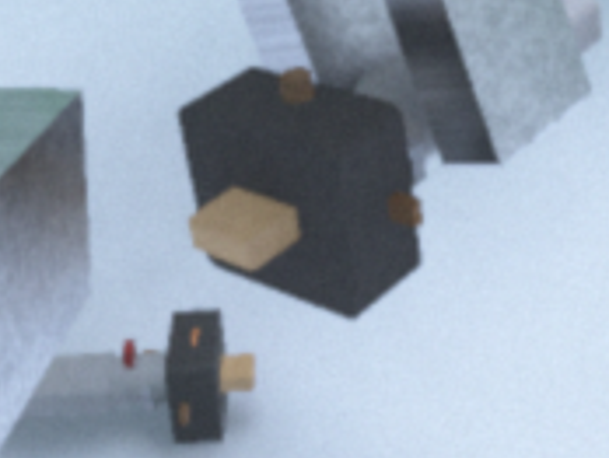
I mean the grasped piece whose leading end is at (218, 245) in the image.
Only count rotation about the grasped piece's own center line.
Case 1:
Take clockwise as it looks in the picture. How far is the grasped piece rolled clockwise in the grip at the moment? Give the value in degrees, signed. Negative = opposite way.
15.5

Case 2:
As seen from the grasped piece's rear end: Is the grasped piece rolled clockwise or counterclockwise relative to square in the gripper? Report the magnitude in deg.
counterclockwise, 15.5 deg

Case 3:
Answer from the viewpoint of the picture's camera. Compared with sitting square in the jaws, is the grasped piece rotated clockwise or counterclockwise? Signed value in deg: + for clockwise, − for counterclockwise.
15.5
